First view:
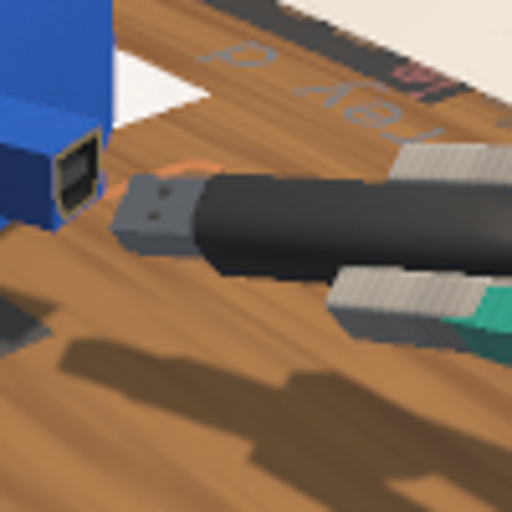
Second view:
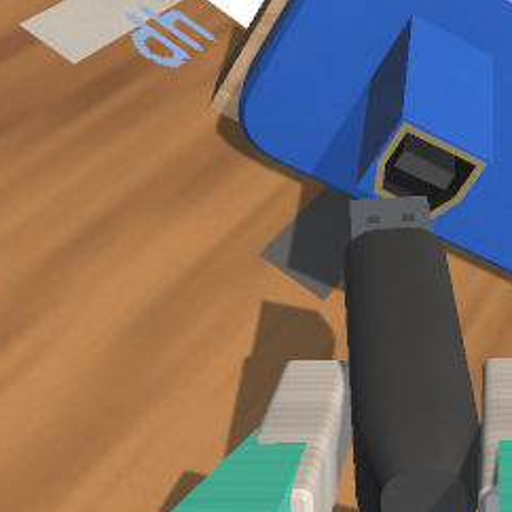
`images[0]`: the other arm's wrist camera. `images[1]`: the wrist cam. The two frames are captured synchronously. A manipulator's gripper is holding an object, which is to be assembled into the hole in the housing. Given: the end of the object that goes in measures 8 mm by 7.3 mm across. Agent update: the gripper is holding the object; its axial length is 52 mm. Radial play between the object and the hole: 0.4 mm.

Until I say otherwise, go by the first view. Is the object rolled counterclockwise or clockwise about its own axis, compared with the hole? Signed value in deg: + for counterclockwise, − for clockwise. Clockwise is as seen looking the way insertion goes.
31
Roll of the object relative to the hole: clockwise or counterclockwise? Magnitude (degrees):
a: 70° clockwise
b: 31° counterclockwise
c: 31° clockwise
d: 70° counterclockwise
b
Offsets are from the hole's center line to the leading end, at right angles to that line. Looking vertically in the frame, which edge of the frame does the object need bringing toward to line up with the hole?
The top edge
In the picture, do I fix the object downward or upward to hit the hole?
Fix it upward in the picture.
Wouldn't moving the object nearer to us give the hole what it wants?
No
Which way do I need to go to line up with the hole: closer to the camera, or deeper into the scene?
Deeper into the scene.
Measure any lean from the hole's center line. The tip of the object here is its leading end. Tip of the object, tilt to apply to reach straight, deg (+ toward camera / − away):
7°
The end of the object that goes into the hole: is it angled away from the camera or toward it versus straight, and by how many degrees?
Away from the camera, 7°
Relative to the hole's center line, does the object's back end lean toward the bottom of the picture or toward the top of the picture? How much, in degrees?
11° up
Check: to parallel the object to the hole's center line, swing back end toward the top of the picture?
No
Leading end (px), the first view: (132, 218)
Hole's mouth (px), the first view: (78, 176)
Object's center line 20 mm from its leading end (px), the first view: (278, 228)
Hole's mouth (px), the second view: (424, 174)
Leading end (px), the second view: (389, 228)
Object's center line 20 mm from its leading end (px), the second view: (400, 316)
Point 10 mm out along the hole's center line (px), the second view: (420, 227)
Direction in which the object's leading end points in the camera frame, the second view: [-0.15, -0.37, 0.92]
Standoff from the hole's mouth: 9 mm
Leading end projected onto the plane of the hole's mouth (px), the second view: (394, 179)
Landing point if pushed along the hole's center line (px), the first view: (67, 200)
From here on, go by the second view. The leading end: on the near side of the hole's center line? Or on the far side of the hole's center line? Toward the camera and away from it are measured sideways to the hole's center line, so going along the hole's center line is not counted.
Far side
